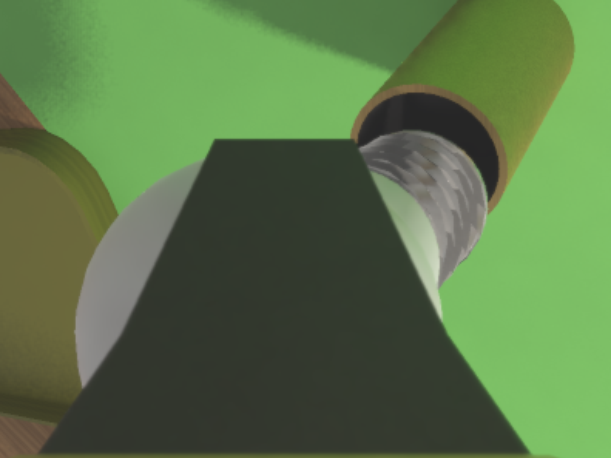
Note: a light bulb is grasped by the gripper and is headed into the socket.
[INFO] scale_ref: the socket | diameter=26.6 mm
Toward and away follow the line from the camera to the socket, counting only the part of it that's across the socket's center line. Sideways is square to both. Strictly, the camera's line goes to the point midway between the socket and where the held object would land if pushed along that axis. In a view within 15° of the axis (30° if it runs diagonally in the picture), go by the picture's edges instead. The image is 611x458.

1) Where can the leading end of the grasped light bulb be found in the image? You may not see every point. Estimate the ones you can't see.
(417, 200)

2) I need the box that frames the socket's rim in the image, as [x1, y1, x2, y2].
[356, 92, 498, 224]

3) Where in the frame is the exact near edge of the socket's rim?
(462, 106)

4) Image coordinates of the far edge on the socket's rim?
(392, 210)

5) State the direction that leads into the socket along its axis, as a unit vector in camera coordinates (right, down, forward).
[0.45, -0.59, 0.67]

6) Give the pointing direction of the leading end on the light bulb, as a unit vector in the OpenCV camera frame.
[0.48, -0.38, 0.79]

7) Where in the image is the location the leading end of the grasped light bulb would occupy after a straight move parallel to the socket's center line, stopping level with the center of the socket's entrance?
(434, 176)

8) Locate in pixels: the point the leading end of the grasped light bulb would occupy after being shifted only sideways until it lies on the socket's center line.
(408, 185)

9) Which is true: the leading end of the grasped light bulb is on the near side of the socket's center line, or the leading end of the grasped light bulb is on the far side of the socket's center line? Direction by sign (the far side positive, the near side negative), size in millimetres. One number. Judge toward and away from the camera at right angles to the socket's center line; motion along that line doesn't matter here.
1.5

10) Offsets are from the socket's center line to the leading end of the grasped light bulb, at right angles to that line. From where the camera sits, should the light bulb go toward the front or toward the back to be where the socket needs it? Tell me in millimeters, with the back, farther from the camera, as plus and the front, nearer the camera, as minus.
-1.5 mm

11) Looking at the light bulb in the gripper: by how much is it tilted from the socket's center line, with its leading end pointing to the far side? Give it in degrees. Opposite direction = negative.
12

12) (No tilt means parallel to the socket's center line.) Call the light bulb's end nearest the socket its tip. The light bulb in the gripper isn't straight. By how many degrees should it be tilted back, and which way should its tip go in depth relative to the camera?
12°, tip toward the camera

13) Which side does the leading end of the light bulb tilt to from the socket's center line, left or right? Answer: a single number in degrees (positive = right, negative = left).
8

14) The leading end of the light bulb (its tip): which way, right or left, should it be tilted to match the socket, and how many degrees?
Left, 8°
